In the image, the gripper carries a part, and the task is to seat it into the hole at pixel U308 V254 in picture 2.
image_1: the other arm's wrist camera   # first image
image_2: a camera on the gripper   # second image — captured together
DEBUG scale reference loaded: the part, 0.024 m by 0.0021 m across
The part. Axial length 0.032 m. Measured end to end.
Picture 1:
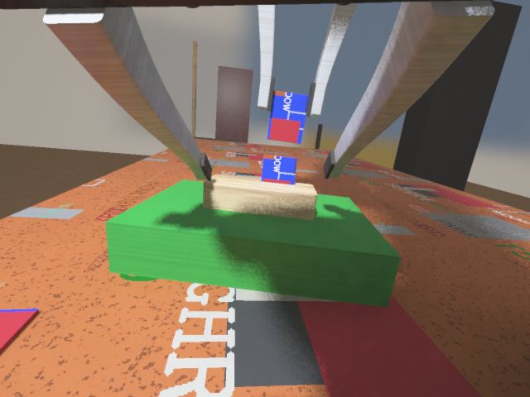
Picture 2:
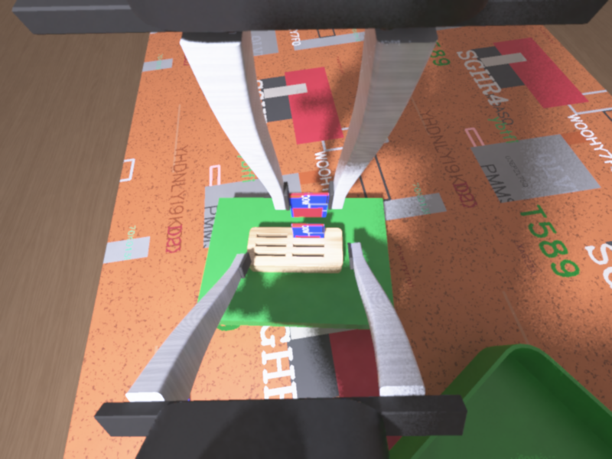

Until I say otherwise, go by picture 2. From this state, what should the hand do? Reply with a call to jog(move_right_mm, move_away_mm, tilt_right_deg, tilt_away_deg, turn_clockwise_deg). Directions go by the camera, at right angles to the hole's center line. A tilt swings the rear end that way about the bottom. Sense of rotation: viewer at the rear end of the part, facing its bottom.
jog(-3.4, -17.7, -2, 6, 2)

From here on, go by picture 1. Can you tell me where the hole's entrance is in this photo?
[277, 187]

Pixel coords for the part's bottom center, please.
[283, 141]

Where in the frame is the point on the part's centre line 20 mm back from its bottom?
[288, 112]

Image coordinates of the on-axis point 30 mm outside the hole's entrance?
[282, 142]

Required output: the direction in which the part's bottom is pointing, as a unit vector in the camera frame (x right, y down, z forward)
[-0.13, 0.92, 0.37]

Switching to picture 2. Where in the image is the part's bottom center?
[308, 215]

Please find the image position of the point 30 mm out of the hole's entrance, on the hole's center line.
[306, 238]

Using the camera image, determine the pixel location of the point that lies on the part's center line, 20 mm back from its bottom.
[308, 203]

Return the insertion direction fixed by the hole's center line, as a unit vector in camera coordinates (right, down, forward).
[0.05, 0.44, 0.90]

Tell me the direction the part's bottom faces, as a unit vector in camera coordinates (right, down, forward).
[0.01, 0.35, 0.94]

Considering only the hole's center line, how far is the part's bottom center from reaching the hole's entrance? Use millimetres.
29.7 mm

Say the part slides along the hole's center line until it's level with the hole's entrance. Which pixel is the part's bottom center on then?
[310, 233]

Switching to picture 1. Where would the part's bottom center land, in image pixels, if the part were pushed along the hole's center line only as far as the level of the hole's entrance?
[279, 182]
